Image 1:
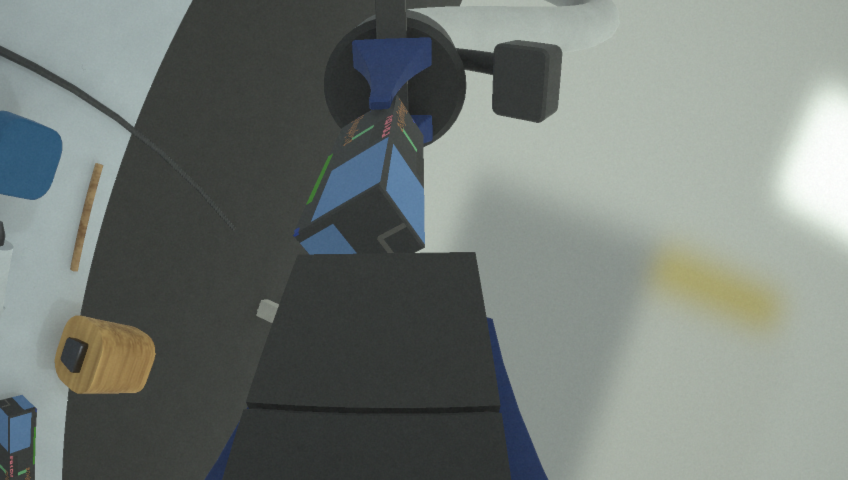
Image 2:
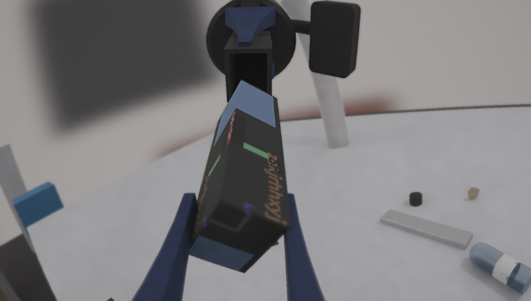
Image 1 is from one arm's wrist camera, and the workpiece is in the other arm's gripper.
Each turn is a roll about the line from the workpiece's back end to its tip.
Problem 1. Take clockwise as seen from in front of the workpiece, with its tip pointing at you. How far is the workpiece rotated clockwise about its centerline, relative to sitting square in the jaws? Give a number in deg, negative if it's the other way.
-30

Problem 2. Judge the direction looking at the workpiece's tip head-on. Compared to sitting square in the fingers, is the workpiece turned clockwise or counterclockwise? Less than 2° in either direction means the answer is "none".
Counterclockwise

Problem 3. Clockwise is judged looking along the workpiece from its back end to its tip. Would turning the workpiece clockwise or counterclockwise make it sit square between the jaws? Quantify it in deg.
30° counterclockwise

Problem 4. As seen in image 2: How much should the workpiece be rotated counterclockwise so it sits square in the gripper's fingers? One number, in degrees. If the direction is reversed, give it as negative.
+30

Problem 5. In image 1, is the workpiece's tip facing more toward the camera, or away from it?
Toward
